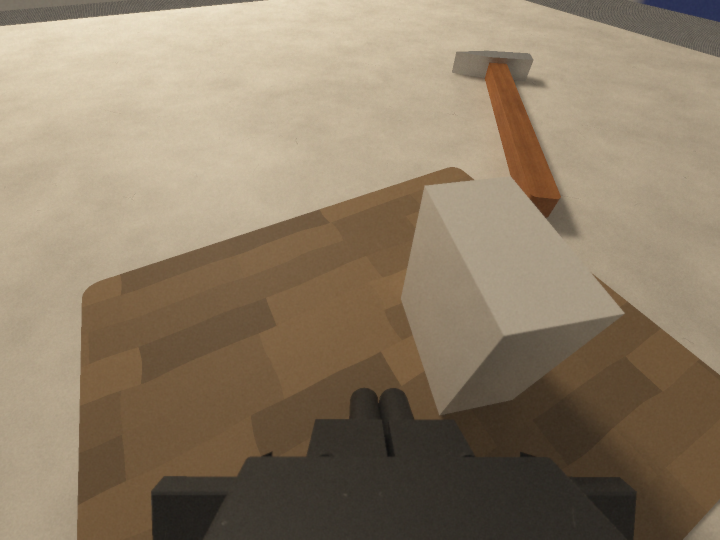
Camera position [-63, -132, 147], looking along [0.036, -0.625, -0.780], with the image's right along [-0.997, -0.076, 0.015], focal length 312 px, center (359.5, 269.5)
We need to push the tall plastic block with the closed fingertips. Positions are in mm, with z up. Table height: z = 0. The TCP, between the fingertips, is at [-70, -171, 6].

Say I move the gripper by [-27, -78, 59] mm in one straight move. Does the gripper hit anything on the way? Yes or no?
Yes

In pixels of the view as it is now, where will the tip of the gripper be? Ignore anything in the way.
[457, 183]

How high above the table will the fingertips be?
66 mm

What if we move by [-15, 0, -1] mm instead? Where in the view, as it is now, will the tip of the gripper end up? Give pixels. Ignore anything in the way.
[413, 410]

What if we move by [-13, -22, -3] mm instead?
[407, 362]

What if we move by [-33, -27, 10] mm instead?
[454, 343]

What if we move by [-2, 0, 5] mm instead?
[384, 403]
